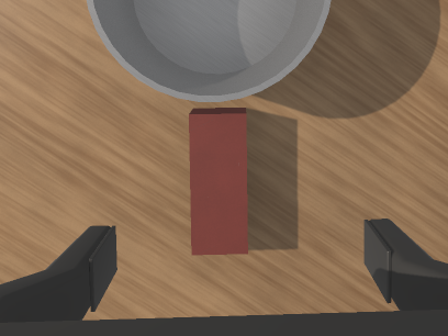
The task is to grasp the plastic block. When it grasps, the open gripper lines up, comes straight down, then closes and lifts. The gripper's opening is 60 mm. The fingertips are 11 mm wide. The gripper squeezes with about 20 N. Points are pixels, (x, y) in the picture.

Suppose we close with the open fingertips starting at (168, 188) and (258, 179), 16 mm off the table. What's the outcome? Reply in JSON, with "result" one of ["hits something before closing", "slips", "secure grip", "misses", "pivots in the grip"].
{"result": "secure grip"}
